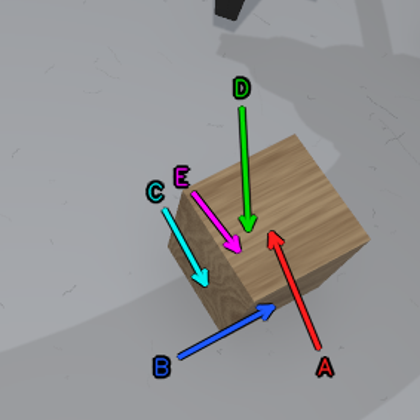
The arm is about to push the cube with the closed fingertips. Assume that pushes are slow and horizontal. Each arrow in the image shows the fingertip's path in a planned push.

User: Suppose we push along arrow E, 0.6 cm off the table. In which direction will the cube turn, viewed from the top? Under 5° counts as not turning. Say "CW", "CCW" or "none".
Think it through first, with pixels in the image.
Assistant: The push goes from (193, 193) to (237, 250).
In the image, it goes mostly down.
The center of mass is at (256, 243). Projected to the push's height, it's at (245, 262).
The push's line passes through the center of mass.
Pushing down, through the center of mass, slides it with almost no turn.
Answer: none
